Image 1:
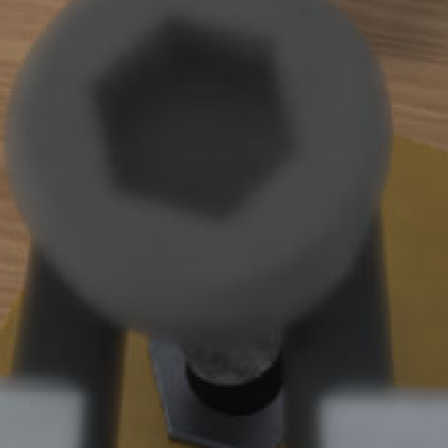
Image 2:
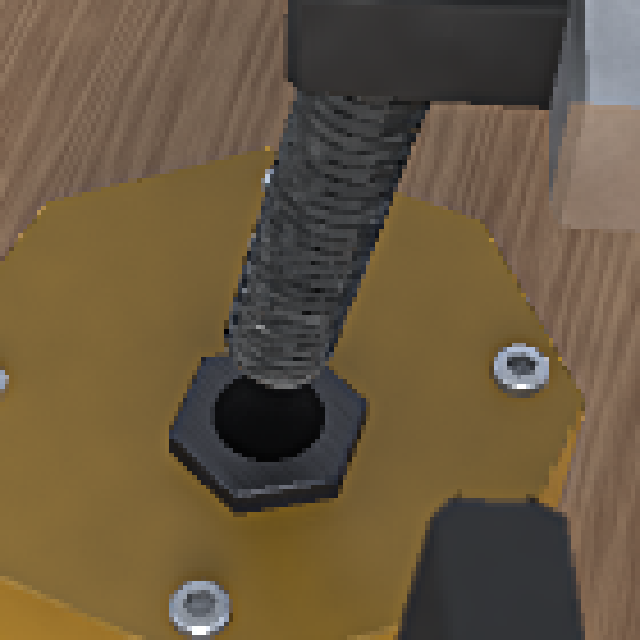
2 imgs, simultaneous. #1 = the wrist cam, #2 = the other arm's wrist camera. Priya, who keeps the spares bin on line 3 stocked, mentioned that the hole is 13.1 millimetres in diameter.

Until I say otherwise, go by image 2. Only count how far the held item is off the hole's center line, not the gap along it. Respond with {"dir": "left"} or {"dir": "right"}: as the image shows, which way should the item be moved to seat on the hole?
{"dir": "left"}

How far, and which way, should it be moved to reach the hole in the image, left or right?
0.7 mm left

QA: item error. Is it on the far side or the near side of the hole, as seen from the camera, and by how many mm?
Near side, 1.4 mm

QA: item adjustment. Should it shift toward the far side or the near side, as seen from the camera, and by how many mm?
Far side, 1.4 mm

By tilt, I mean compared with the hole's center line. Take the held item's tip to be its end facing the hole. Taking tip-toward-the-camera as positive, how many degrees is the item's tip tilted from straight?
-3.7 degrees

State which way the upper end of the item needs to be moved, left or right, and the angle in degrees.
Left, 10.2 degrees

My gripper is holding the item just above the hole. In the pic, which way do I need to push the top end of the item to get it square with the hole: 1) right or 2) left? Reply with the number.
2

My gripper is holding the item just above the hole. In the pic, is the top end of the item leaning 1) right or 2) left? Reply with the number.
1
